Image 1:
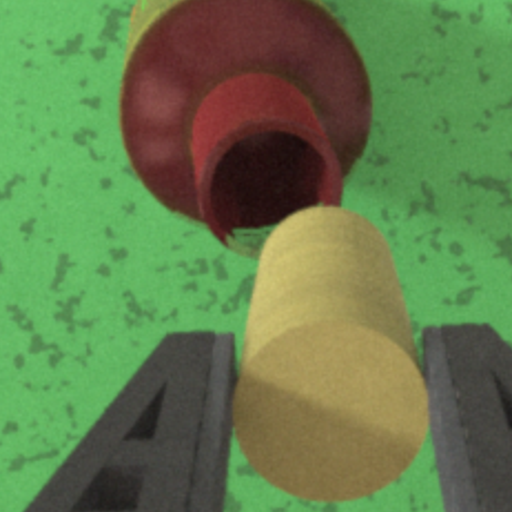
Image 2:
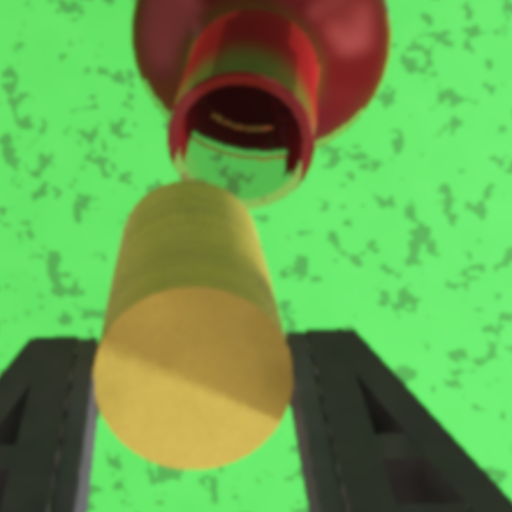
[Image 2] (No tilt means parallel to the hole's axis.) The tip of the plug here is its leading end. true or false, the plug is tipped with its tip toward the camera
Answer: false

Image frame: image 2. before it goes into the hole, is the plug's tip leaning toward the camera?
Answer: no

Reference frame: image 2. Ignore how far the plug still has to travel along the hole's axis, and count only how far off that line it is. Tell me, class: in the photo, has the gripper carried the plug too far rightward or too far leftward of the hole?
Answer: It has carried it too far leftward.

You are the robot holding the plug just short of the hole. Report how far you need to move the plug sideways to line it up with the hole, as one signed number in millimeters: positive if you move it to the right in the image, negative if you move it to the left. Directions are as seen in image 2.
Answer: +3.7 mm

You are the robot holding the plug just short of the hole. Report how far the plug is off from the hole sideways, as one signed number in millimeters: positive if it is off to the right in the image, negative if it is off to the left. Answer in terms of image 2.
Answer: -3.7 mm

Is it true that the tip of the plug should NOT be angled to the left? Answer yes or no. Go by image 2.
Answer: yes

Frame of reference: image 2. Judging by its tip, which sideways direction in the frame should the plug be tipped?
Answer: Right

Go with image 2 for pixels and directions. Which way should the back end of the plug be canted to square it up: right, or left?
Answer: It should be canted left.
